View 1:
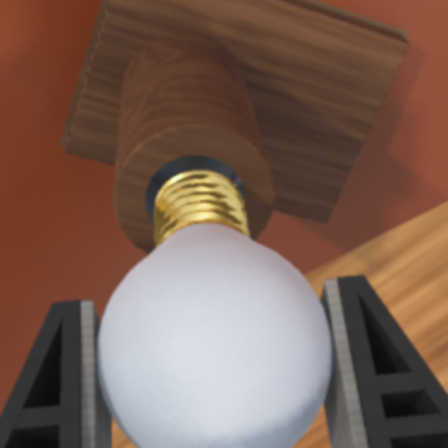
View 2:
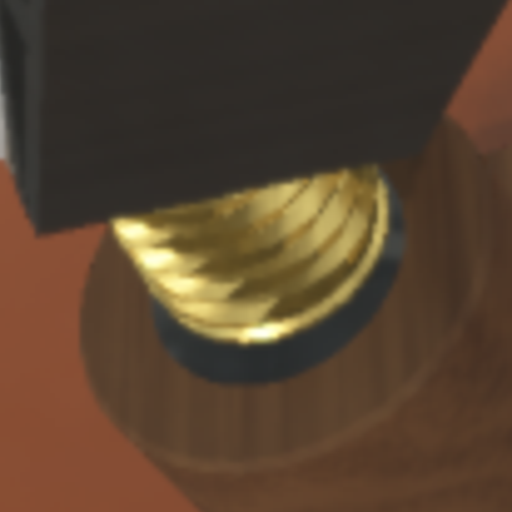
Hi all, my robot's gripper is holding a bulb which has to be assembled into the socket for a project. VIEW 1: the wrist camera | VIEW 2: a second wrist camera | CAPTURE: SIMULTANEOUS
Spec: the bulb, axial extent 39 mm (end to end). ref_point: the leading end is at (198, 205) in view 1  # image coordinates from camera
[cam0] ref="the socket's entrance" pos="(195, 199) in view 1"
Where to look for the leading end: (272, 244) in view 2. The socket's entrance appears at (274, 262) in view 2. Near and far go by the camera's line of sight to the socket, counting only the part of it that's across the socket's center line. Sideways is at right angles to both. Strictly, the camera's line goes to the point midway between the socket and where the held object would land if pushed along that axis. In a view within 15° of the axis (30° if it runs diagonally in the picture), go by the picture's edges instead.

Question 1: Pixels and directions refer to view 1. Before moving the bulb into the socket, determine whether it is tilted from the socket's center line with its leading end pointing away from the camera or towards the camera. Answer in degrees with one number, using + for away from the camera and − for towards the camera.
-7

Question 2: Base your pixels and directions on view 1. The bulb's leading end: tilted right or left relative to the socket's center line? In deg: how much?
0°

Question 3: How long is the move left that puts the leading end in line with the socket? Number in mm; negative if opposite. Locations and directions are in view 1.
+0.4

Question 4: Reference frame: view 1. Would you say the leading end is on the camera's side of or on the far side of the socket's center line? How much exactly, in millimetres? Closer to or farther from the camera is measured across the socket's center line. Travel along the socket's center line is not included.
Far side, 0.4 mm
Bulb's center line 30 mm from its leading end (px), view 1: (217, 376)
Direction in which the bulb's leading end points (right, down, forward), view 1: [-0.09, -0.55, 0.83]
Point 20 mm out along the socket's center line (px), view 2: (64, 16)
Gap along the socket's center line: 0.7 mm
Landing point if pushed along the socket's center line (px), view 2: (279, 252)
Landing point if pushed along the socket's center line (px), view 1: (198, 202)
